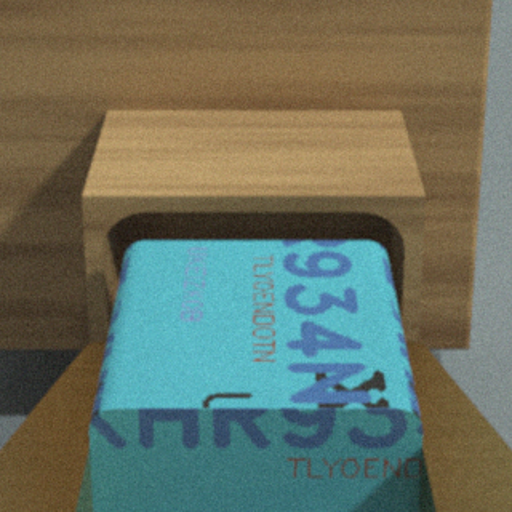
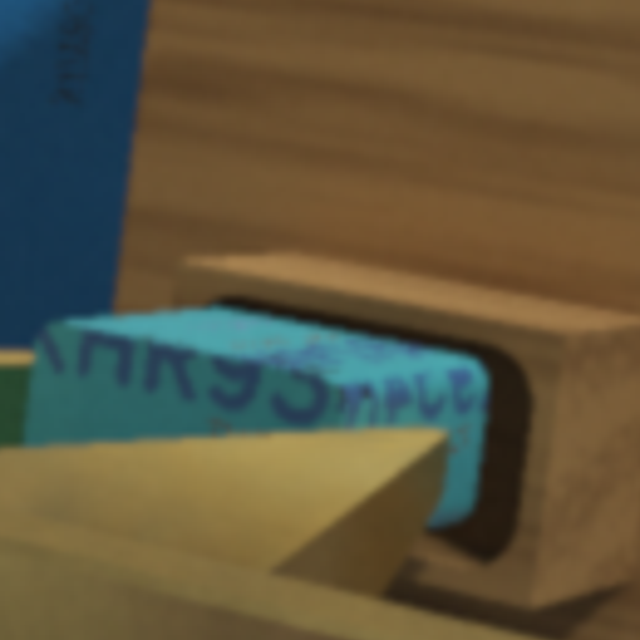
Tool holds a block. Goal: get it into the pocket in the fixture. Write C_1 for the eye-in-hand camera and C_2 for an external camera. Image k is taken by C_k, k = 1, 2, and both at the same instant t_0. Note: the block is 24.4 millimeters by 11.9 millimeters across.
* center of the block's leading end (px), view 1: (255, 296)
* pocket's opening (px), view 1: (253, 287)
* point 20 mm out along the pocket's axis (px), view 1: (253, 438)
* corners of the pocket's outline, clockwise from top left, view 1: (101, 212), (406, 212), (399, 359), (107, 359)
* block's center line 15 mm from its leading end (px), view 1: (255, 409)
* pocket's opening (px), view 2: (347, 428)
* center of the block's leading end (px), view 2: (330, 412)
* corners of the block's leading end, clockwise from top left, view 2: (197, 304), (491, 362), (470, 527), (178, 460)
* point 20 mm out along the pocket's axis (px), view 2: (212, 449)
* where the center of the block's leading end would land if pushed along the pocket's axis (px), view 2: (352, 409)
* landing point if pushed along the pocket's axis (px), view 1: (255, 274)
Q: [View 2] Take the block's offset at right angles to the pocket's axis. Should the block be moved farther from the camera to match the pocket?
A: Yes
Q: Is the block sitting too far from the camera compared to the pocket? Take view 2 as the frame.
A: No
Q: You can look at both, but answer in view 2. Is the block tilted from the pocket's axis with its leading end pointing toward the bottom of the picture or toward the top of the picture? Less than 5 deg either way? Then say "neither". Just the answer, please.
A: neither
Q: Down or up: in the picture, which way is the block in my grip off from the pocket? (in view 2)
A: up
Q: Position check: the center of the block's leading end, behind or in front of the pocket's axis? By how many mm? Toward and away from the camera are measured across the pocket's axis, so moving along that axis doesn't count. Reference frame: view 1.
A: 1.5 mm in front
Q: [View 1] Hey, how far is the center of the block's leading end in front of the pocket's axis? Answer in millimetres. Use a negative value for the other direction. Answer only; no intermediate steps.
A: 1.5
